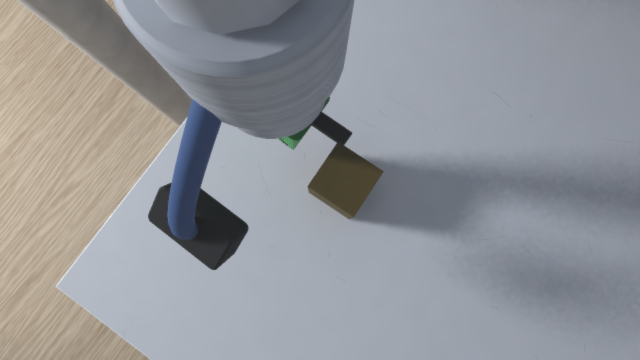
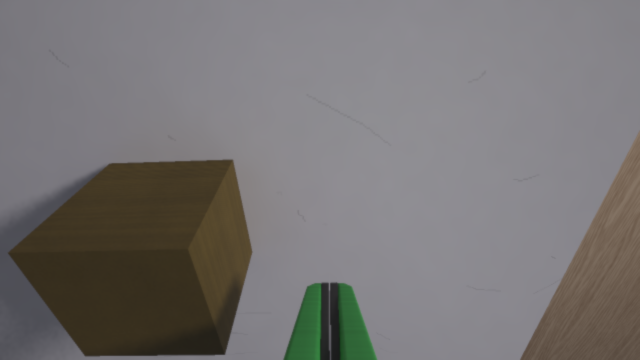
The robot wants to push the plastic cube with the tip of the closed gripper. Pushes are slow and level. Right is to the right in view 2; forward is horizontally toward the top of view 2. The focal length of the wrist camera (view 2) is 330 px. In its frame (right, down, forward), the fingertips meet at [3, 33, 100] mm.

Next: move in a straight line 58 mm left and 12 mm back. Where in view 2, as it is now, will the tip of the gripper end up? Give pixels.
[149, 311]

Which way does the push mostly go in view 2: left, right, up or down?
left

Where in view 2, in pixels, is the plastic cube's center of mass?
[163, 252]

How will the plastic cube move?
It slides, and turns clockwise by about 20° (seen from above).

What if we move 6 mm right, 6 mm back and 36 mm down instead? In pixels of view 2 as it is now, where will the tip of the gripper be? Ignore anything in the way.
[344, 227]

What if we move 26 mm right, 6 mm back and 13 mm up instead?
[421, 343]

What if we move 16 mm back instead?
[328, 321]

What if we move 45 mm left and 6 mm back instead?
[186, 300]

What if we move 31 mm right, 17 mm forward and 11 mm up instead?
[458, 279]
